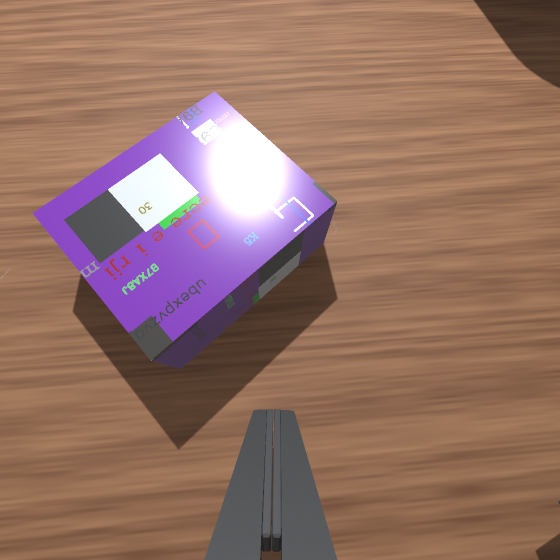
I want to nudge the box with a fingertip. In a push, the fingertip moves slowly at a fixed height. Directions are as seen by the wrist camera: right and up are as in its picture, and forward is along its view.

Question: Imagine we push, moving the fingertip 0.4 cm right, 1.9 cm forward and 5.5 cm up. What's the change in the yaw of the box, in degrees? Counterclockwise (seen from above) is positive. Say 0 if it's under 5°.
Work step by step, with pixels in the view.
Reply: The push goes from (273, 415) to (287, 231).
In the view, it goes mostly up.
The center of mass is at (197, 230).
The push's line passes right of the center of mass.
Pushing up, right of the center of mass, turns it counterclockwise.
Answer: 18
